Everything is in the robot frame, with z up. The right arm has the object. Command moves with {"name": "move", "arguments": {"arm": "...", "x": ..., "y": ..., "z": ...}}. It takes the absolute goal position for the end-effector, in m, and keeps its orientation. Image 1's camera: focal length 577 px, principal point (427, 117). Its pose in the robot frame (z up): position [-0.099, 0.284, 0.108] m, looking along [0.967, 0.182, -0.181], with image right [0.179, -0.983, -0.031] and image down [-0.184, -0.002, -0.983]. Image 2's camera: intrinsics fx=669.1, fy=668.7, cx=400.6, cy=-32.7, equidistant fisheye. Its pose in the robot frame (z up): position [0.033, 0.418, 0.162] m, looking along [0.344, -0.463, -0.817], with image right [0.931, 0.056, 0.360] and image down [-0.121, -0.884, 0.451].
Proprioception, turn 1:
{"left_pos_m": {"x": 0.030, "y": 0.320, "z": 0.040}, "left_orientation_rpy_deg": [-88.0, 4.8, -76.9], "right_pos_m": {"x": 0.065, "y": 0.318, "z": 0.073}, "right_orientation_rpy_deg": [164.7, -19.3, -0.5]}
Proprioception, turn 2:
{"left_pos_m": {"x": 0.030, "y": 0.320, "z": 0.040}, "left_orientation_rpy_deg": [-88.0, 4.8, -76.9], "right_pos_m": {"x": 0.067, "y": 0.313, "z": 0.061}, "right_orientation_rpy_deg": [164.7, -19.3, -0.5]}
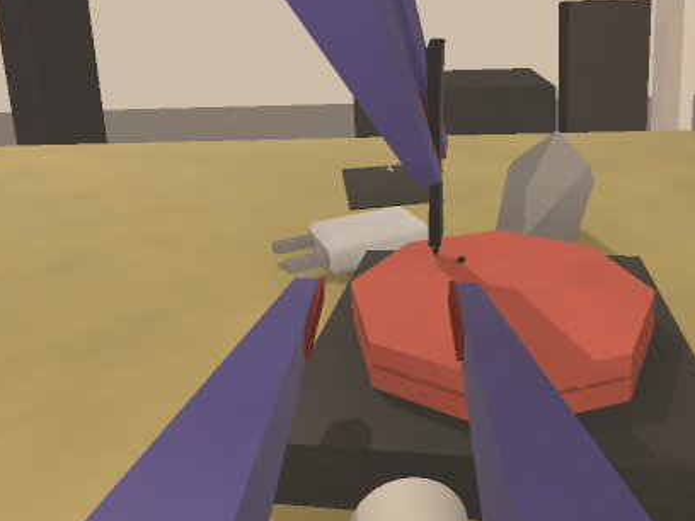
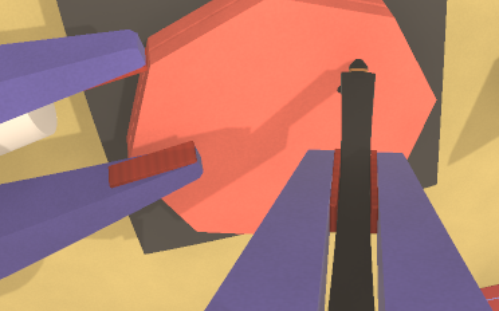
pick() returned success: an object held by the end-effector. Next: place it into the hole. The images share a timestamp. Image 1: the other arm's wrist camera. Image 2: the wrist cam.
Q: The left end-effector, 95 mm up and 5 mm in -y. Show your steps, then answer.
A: Now at {"x": 0.030, "y": 0.320, "z": 0.040}
Move by {"x": 0.000, "y": -0.005, "z": 0.095}
x: 0.030 + 0.000 = 0.030
y: 0.320 - 0.005 = 0.315
z: 0.040 + 0.095 = 0.135
=> {"name": "move", "arguments": {"arm": "left", "x": 0.030, "y": 0.315, "z": 0.135}}
